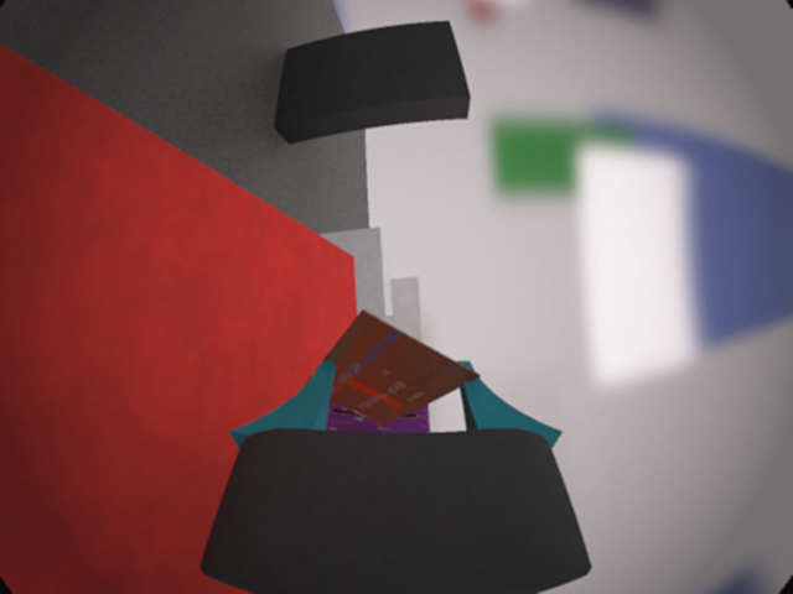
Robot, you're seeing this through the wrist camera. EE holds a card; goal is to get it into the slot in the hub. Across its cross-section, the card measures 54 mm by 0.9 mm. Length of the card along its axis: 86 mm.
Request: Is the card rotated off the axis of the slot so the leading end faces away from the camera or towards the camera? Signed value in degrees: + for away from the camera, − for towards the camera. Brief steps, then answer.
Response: Leading end at [343, 407]
50 mm back along its center line: [382, 379]
If it were straight, that would be at [345, 374]
The difference has a component of 6.2 px away from the camera
At about 2.03 px/mm, that's 6.2 / 2.03 = 3.1 mm
Its back end leans asin(3.1 / 50) = 4° that way, so its leading end points towards the camera
So: -4
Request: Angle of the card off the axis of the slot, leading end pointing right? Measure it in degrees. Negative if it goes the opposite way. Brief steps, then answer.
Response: Leading end at [343, 407]
50 mm back along its center line: [382, 379]
If it were straight, that would be at [345, 374]
The difference has a component of 36.5 px right
At about 2.23 px/mm, that's 36.5 / 2.23 = 16.4 mm
Its back end leans asin(16.4 / 50) = 19° that way, so its leading end points left
So: -19
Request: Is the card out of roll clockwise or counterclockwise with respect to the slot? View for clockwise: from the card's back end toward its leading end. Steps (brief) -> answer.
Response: Across its leading end, its midline runs from [304, 387] to [381, 424]
Matched to the slot, that would run from [301, 398] to [382, 413]
So it's rolled about 16° clockwise
So: Clockwise
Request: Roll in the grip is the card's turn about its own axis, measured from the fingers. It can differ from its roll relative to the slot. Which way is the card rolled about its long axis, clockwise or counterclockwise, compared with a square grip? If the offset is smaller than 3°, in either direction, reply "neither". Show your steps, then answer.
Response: Across its leading end, its midline runs from [304, 387] to [381, 424]
Square in the fingers, that would run from [301, 398] to [382, 414]
So it's rolled about 16° clockwise
So: Clockwise
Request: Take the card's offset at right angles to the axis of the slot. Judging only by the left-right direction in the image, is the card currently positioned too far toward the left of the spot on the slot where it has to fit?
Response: Yes
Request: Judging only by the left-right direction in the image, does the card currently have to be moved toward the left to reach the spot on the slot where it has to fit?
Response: No
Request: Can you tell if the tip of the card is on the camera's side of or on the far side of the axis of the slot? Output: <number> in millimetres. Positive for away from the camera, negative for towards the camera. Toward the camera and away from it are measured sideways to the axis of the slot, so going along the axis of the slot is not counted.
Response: -5.0
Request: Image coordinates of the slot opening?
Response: [374, 413]
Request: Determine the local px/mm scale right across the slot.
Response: 1.6
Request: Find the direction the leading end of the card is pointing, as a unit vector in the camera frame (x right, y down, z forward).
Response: [-0.49, 0.56, 0.67]
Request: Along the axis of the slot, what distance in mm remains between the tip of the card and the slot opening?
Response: Unclear at this size: probably 11 to 32 mm. A closer look would settle it.
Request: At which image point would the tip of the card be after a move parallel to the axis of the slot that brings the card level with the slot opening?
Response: [343, 414]
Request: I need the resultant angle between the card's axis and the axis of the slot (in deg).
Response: 19
